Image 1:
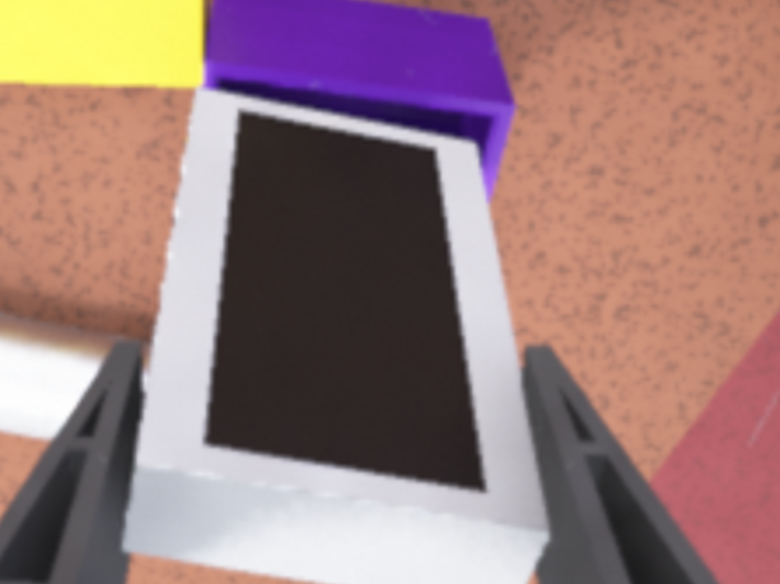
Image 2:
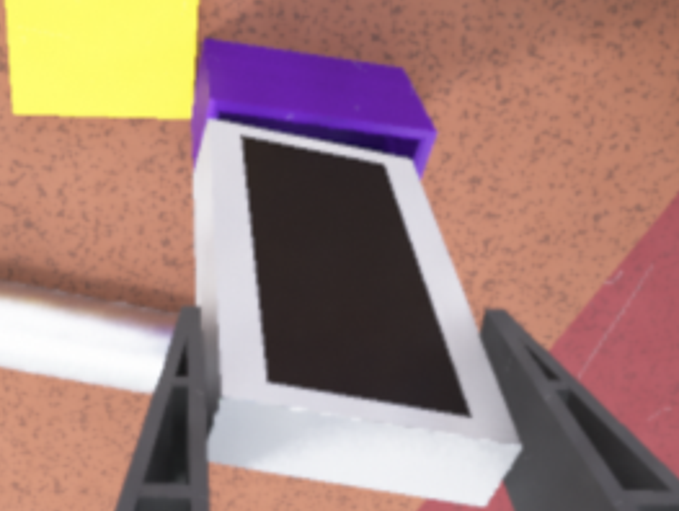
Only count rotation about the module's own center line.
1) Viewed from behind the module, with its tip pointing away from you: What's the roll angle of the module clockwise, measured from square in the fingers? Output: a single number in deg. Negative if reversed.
12
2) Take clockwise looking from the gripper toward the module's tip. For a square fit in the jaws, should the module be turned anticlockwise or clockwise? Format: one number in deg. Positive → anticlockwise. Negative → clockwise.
12
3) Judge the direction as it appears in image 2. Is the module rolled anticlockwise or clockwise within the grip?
clockwise
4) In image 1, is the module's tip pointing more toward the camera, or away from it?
away
